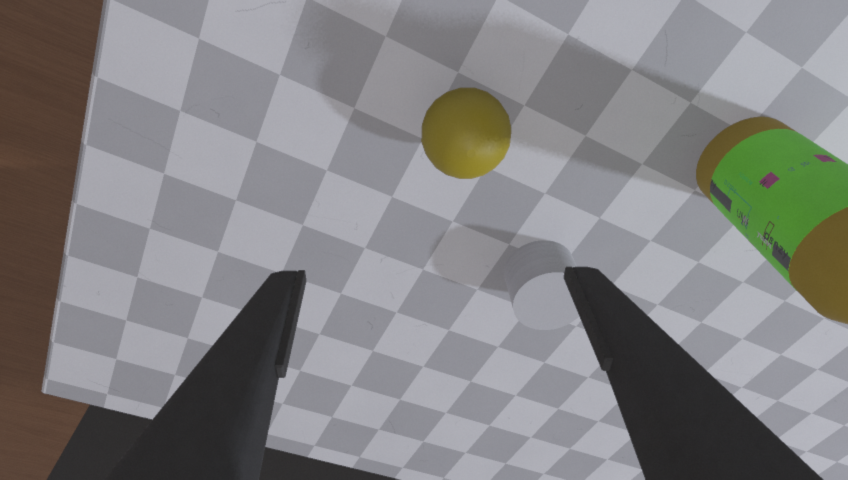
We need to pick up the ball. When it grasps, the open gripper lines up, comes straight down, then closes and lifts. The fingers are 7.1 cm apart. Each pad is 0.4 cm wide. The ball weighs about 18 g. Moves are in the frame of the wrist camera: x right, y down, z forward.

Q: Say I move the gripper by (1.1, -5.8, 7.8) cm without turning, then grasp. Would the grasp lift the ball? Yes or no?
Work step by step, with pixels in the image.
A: Open fingertips: (373, 124) and (541, 124)
Their height above the table: 2.2 cm
Way in: clear.
The fingers overlap it by 1.6 cm from their tips.
Width at the pads: 3.7 cm
Once gripped, the pads press on it about 20° from head-on.
Weight: about 18 g
Center of mass: (465, 133), 0.5 cm horizontally from the middle of where it's gripped
The pads can hold that.
Answer: Yes
